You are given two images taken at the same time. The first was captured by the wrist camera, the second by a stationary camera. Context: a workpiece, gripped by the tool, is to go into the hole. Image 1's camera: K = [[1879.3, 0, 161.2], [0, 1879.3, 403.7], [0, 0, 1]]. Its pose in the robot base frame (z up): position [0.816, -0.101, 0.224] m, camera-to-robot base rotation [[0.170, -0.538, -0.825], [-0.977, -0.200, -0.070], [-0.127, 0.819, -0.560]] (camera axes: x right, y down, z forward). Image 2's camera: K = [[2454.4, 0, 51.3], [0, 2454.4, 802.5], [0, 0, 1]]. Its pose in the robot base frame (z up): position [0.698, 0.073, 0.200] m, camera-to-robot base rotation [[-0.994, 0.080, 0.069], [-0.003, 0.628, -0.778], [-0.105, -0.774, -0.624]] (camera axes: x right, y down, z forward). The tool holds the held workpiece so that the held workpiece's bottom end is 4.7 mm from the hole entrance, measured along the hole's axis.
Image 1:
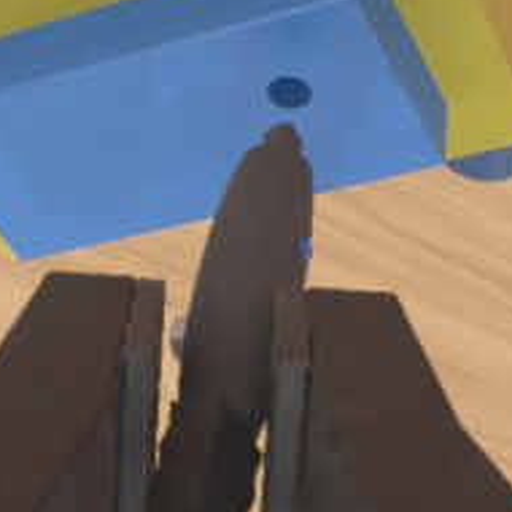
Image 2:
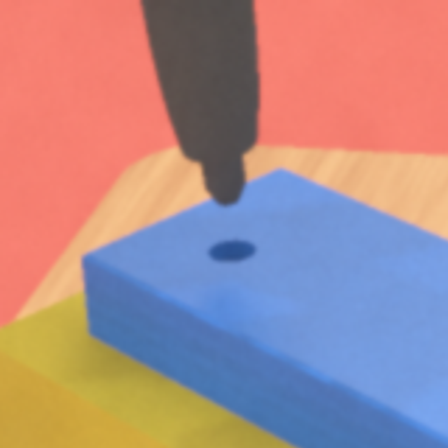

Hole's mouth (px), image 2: (232, 251)
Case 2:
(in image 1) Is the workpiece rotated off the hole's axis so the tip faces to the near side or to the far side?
Far side
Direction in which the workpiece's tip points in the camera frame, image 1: [0.19, -0.75, 0.63]
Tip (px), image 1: (284, 130)
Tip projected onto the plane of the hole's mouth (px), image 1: (289, 92)
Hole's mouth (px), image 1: (289, 92)
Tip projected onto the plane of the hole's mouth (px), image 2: (231, 251)
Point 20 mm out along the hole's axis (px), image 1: (268, 265)
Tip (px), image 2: (228, 199)
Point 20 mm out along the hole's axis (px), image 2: (217, 22)
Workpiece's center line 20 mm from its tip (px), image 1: (248, 292)
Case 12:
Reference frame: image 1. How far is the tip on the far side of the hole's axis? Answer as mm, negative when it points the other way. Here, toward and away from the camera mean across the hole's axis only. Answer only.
0
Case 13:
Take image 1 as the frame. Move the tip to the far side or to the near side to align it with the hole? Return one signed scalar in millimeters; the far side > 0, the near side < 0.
0
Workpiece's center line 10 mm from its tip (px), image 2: (211, 91)
